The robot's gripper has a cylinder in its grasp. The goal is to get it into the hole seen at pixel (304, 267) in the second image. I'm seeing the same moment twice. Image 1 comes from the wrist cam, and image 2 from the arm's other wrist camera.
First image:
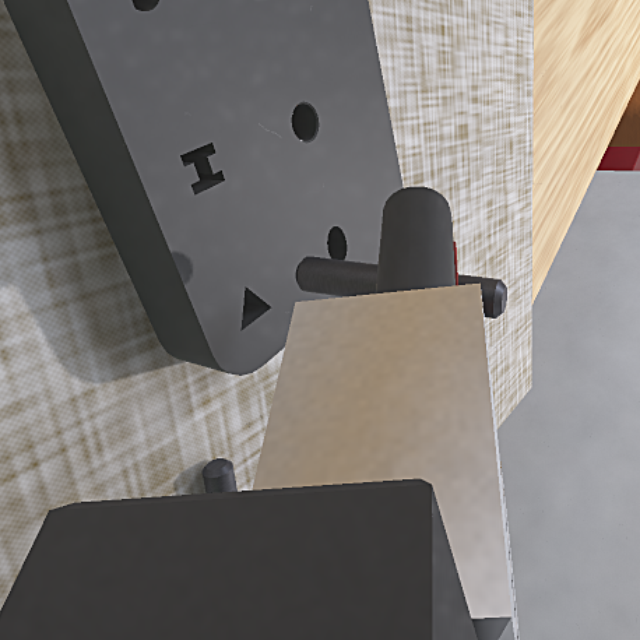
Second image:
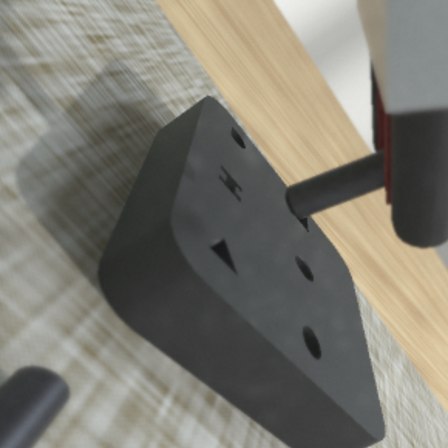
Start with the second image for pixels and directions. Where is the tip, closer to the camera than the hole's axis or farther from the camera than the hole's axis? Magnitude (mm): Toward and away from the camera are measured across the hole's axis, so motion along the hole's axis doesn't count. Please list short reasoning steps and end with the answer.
The second image: tip at x=290, y=204, hole at x=304, y=267
The first image: tip at x=302, y=273, hole at x=305, y=122
Let g be the gap along the axis, d the offset away from the second image's camera, and s the offset downward in the second image
s ≈ -13.1 mm
In the second image it looks 4.1 mm out along the axis: 0.96 g + 0.28 d + 0.01 s = 4.1
In the first image it looks 26.6 mm across the axis (down is positive): -0.98 d + 0.2 s = 26.6
Solving: g = 13.1 mm, d = -29.8 mm
So: closer, 29.8 mm

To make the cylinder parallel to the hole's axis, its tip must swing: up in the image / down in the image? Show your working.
Tip at x=290, y=204
10 mm back along its center line: x=338, y=186
If it were straight, that would be at x=333, y=176
The difference has a component of 10.6 px down in the image
At about 5.55 px/mm, that's 10.6 / 5.55 = 1.9 mm
Its back end leans asin(1.9 / 10) = 11° that way, so its tip points up in the image
So: down

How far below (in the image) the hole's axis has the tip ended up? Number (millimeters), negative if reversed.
-13.1
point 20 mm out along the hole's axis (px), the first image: x=384, y=120
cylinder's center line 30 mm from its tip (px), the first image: x=459, y=293
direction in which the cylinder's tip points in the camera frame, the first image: [-0.94, -0.11, 0.32]
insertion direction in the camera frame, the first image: [-0.86, -0.11, 0.49]
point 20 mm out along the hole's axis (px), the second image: x=370, y=227
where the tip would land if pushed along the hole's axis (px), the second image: x=234, y=240
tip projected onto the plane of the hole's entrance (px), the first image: x=250, y=265

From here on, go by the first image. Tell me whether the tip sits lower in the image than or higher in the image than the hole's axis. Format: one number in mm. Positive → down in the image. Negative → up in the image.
29.2

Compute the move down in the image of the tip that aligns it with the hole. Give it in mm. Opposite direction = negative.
-29.2

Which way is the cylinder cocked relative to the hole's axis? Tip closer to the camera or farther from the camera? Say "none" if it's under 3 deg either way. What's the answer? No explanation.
closer

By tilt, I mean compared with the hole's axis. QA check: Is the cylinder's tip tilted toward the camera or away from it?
The tip is tilted 11° toward the camera.
